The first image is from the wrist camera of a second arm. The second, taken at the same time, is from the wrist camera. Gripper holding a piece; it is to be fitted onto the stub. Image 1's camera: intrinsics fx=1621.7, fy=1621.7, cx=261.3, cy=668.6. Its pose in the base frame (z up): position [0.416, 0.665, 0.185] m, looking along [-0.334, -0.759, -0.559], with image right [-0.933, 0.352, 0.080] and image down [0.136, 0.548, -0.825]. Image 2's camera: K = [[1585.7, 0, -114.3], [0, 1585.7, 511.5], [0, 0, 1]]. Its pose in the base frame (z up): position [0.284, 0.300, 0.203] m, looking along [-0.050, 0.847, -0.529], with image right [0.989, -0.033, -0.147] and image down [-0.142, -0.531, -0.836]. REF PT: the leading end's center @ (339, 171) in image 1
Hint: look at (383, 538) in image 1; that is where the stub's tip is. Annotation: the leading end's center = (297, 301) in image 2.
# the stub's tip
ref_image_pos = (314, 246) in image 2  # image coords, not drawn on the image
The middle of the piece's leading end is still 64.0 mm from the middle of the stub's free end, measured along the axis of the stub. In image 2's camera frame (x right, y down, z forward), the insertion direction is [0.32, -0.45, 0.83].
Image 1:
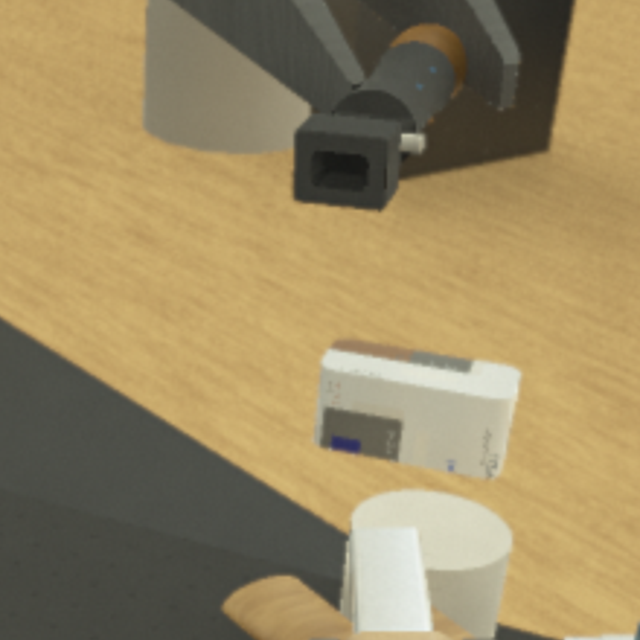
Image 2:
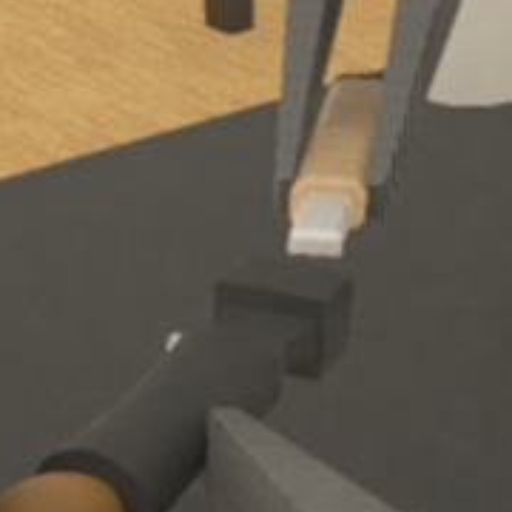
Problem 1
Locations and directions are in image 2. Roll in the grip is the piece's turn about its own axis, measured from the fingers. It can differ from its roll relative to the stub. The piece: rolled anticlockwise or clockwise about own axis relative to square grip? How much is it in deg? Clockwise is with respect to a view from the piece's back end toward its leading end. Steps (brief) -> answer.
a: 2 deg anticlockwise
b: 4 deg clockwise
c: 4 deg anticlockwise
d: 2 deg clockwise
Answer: Across its leading end, its midline runs from (244, 291) to (352, 312)
Square in the fingers, that would run from (245, 287) to (351, 316)
So it's rolled about 4° anticlockwise
So: c

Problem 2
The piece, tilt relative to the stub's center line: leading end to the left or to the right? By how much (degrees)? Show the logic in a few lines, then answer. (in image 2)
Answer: Leading end at (297, 301)
30 mm back along its center line: (179, 417)
If it were straight, that would be at (265, 405)
The difference has a component of 79.5 px to the left
At about 10.04 px/mm, that's 79.5 / 10.04 = 7.9 mm
Its back end leans asin(7.9 / 30) = 15° that way, so its leading end points to the right
So: Right, 15 deg

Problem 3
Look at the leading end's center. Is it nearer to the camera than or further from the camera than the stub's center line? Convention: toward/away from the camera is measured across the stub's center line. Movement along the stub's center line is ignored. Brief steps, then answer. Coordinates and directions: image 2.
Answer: Image 2: leading end at (297, 301), stub at (314, 246)
Image 1: leading end at (339, 171), stub at (383, 538)
Let g be the gap along the axis, d the offset away from image 2's camera, and s the offset to the right in image 2
s ≈ 0.0 mm
In image 2 it looks 6.5 mm out along the axis: 0.32 g + 0.95 d = 6.5
In image 1 it looks 49.6 mm out along the axis: 0.59 g - 0.81 d - 0.05 s = 49.6
Solving: g = 63.9 mm, d = -14.7 mm
So: Nearer

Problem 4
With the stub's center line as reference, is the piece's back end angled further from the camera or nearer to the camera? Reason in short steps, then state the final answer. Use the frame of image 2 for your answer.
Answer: Leading end at (297, 301)
30 mm back along its center line: (179, 417)
If it were straight, that would be at (265, 405)
The difference has a component of 41.0 px further from the camera
At about 9.01 px/mm, that's 41.0 / 9.01 = 4.6 mm
Its back end leans asin(4.6 / 30) = 9° that way, so its leading end points nearer to the camera
So: Further
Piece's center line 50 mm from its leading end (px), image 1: (417, 77)
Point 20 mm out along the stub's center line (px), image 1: (373, 441)
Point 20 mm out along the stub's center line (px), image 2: (300, 290)
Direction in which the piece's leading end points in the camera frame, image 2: [0.58, -0.49, 0.66]
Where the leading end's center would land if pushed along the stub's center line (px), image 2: (343, 153)
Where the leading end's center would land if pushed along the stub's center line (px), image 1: (363, 424)
